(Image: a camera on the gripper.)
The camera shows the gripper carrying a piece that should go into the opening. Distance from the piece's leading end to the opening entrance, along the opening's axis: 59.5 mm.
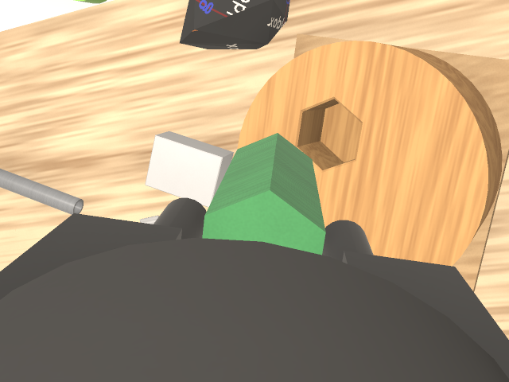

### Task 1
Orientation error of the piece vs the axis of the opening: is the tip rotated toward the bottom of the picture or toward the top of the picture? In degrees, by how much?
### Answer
Up, 11°
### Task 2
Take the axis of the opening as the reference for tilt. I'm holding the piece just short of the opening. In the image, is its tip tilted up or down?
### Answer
Up
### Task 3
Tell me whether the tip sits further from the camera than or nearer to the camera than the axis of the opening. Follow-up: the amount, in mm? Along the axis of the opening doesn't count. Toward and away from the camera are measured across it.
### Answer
Further, 6 mm
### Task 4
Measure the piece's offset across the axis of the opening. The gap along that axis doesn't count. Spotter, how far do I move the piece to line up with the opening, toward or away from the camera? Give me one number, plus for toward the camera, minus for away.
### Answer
+6 mm
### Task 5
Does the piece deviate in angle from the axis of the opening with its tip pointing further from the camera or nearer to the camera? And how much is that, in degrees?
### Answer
Further, 23°
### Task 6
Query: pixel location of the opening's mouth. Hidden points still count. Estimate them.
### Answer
[327, 135]
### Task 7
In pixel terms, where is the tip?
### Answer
[271, 175]
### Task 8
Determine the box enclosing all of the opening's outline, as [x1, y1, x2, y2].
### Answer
[297, 100, 360, 169]
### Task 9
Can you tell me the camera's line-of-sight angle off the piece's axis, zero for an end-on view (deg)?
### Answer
13°
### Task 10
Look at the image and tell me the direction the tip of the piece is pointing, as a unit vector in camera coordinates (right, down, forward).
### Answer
[0.06, -0.26, 0.96]
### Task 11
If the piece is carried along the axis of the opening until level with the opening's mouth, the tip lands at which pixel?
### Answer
[323, 158]
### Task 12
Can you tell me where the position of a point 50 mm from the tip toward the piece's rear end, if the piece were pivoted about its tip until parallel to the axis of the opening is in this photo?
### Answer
[209, 195]
